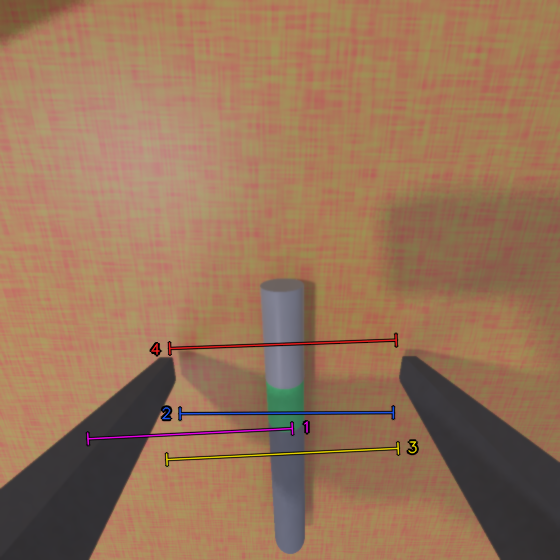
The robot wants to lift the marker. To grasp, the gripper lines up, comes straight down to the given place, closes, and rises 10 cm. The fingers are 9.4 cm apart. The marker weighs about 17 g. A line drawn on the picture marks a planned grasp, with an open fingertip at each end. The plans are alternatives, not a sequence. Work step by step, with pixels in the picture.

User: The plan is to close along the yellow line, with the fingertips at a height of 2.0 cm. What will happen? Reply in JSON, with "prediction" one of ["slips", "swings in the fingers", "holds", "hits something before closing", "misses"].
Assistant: Open fingertips: (166, 459) and (398, 448)
Way in: clear.
Between the pads: nothing. They close 0.4 cm short of it.
Answer: {"prediction": "misses"}

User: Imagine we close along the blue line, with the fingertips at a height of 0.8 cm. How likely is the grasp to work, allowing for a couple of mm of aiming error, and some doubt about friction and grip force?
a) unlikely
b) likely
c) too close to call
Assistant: Open fingertips: (180, 413) and (393, 412)
Way in: clear.
The fingers overlap it by 0.8 cm from their tips.
Width at the pads: 1.5 cm
Once gripped, the pads press on it head-on.
Weight: about 17 g
Center of mass: (286, 431), 1.0 cm horizontally from the middle of where it's gripped
The pads can hold that.
Answer: b

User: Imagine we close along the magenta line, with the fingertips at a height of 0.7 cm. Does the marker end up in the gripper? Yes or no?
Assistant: Open fingertips: (87, 438) and (292, 428)
Way in: a finger hits the marker at (292, 435).
Answer: No
